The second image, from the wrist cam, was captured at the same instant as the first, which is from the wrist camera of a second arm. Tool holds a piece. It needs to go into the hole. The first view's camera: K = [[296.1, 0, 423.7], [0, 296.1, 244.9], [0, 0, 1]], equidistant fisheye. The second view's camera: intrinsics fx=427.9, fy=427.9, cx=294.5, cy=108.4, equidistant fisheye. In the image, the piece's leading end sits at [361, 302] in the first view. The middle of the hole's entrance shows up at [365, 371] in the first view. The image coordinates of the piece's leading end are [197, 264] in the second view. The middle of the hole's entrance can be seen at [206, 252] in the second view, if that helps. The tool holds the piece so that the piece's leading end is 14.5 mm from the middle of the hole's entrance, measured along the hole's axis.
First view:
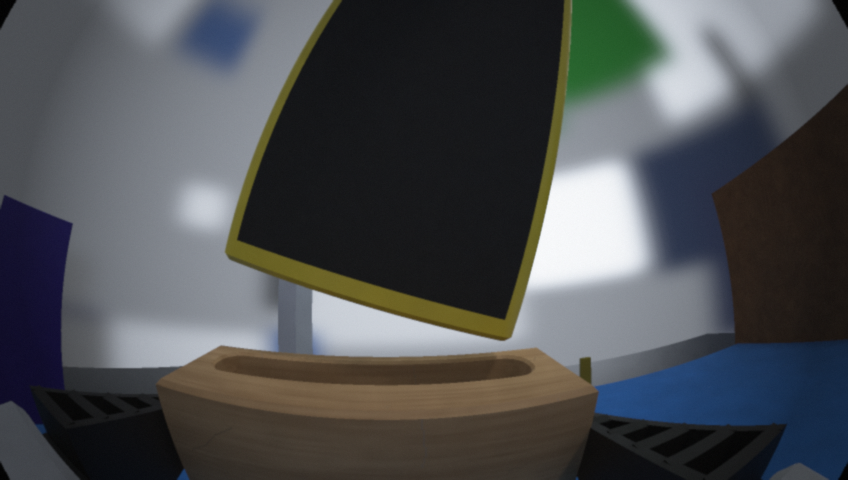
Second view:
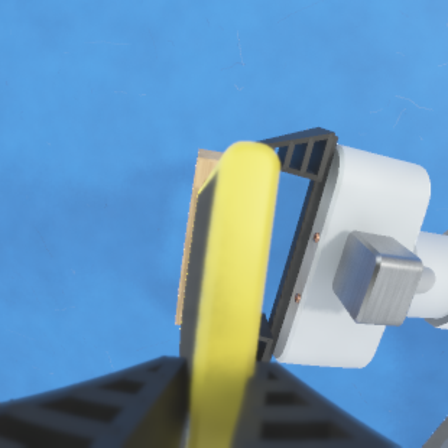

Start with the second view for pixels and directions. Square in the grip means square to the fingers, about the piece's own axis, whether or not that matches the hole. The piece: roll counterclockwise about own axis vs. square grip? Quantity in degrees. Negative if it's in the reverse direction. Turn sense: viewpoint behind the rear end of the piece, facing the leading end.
-8
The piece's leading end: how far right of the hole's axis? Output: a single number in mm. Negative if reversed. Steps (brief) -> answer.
Leading end at [197, 264], hole at [206, 252]
Gap along the axis ≈ 14.5 mm
Pushed straight in, it lands at [197, 252]
Its miss has a component of 8.5 px left
Scale that way ≈ 2.13 px/mm
Offset = 8.5 / 2.13 = 4.0 mm
Answer: -4.0
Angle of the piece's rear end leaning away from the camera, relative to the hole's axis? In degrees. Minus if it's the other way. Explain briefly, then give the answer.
If it were straight, the piece would be seen about 24° from end-on
It's seen about 8° from end-on
Its rear end leans 24 - 8 = 16° toward the camera, so its leading end points away from the camera
Answer: -16
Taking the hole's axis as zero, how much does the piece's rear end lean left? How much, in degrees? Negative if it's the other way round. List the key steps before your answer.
Leading end at [197, 264]
50 mm back along its center line: [201, 284]
If it were straight, that would be at [195, 324]
The difference has a component of 5.5 px right
At about 3.07 px/mm, that's 5.5 / 3.07 = 1.8 mm
Its rear end leans asin(1.8 / 50) = 2° that way, so its leading end points left
Answer: -2
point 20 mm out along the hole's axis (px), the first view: [362, 279]
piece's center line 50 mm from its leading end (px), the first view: [425, 94]
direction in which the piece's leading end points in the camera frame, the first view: [-0.28, 0.96, -0.04]
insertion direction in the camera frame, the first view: [0.00, 1.00, -0.01]
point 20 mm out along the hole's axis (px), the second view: [206, 269]
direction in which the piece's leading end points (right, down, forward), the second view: [-0.25, 0.23, 0.94]
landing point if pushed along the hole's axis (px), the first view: [363, 364]
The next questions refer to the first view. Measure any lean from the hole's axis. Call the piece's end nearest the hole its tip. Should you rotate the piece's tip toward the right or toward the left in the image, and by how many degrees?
Toward the right, 16°
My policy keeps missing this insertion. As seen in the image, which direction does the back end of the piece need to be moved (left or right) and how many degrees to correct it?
Left, 16 degrees
